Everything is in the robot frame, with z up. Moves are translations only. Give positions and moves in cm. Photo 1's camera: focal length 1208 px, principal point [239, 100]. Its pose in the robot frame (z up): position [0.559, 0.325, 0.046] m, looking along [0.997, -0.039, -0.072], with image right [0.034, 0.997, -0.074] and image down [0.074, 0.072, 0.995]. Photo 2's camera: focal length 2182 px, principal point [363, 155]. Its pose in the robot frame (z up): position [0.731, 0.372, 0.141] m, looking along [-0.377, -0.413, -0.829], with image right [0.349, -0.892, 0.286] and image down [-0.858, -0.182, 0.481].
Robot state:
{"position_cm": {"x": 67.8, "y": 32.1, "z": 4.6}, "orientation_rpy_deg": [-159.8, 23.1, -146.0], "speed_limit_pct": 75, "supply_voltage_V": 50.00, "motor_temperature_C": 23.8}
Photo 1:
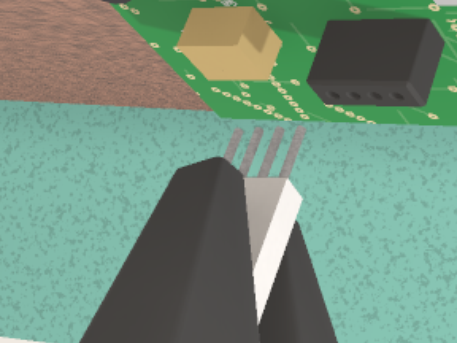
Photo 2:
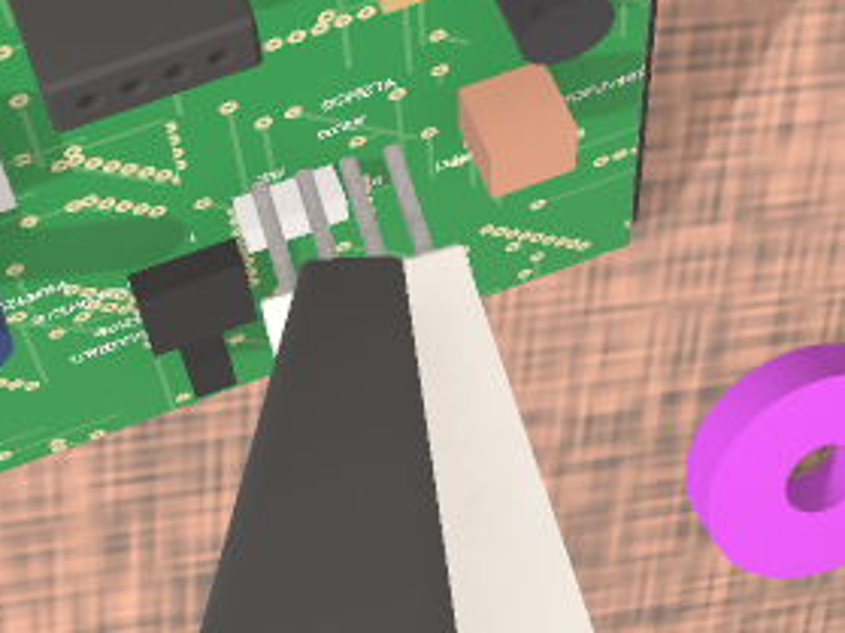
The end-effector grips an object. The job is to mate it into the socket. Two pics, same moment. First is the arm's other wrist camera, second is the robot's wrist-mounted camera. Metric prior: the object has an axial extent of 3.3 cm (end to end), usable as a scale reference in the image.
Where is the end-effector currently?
{"x": 67.8, "y": 32.1, "z": 4.6}

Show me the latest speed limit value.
75%
